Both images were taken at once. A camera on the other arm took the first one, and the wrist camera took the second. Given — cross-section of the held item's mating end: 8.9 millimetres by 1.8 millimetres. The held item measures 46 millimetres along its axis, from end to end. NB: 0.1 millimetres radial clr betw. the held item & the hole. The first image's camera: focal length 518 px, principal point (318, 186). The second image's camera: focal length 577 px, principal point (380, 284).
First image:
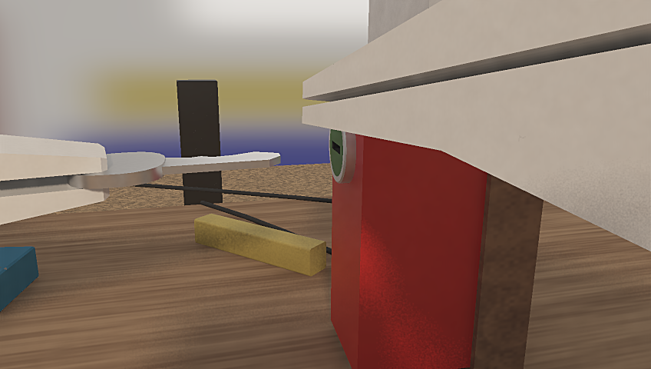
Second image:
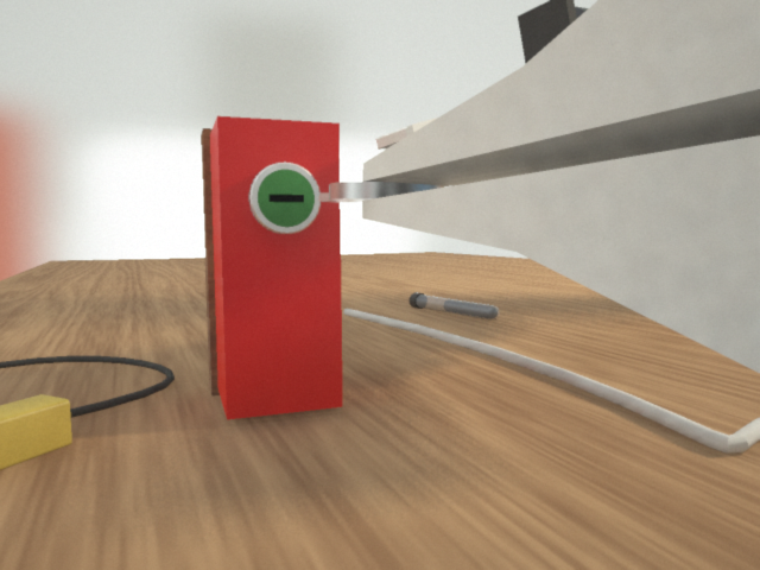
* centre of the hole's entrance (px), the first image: (336, 147)
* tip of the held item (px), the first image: (279, 158)
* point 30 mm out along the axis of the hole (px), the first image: (216, 150)
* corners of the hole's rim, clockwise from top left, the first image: (332, 140), (340, 146), (340, 154), (332, 148)
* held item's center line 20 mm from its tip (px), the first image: (192, 163)
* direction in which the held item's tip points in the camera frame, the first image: [0.98, -0.08, 0.21]
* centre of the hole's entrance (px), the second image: (286, 198)
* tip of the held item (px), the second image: (330, 198)
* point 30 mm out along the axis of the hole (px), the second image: (312, 190)
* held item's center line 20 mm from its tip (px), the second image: (358, 196)
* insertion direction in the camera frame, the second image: [-0.34, -0.09, 0.94]
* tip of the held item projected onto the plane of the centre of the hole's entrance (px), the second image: (315, 201)
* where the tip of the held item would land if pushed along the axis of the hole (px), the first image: (343, 156)

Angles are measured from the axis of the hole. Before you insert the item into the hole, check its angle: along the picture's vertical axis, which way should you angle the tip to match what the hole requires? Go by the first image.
Down

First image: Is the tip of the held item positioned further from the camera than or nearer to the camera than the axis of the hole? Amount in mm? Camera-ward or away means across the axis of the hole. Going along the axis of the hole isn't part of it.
7.4 mm nearer

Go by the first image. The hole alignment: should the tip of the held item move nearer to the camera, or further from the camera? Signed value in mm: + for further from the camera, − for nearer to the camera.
7.4

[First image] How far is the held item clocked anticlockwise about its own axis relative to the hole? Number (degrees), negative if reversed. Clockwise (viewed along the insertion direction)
-2

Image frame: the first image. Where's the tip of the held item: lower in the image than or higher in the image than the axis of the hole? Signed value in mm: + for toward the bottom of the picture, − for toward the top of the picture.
2.2

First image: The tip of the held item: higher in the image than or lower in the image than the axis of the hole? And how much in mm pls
2.2 mm lower

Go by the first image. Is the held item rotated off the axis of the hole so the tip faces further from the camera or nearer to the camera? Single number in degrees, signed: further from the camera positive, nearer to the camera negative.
1
